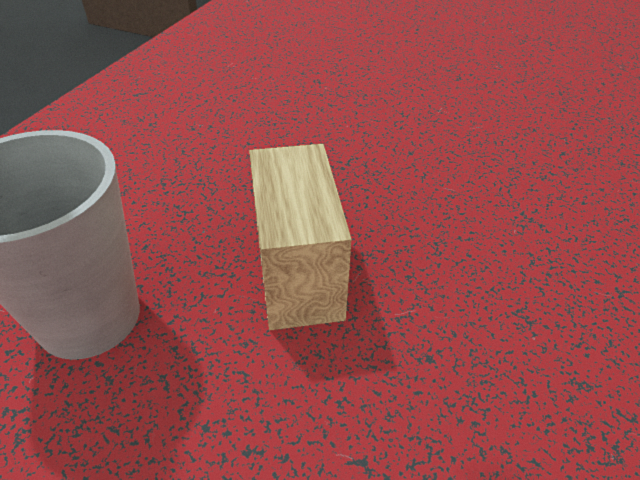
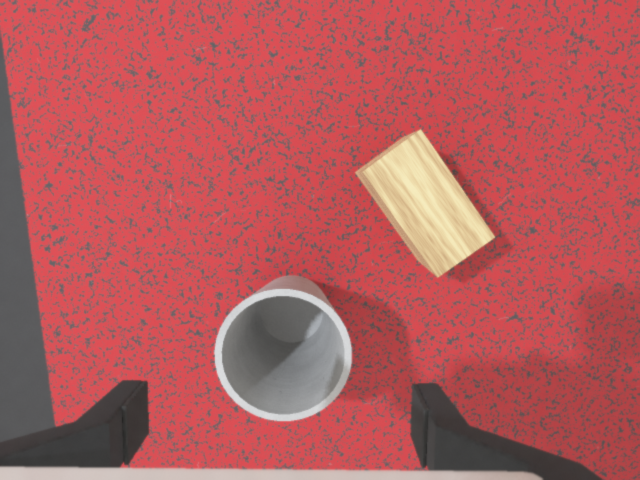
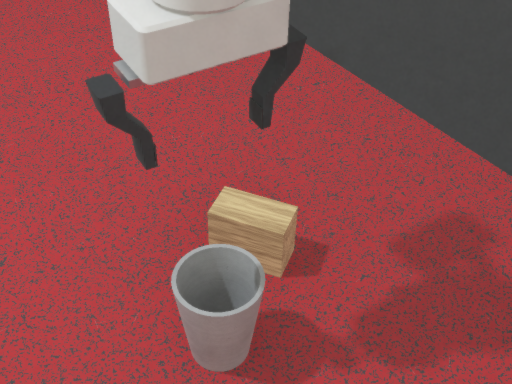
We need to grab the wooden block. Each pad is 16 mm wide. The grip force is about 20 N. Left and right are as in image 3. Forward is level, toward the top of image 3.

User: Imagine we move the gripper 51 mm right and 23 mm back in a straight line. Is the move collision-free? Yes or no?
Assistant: Yes
